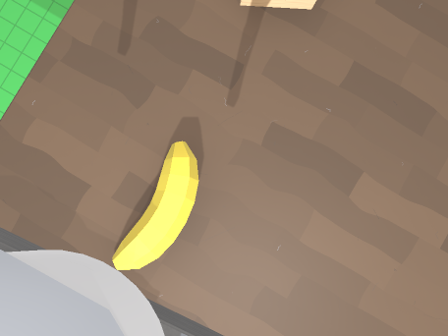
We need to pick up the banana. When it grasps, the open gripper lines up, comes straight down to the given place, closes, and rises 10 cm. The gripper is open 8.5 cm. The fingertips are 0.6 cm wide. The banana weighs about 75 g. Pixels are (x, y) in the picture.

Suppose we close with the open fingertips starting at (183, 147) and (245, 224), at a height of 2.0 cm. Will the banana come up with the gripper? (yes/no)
no
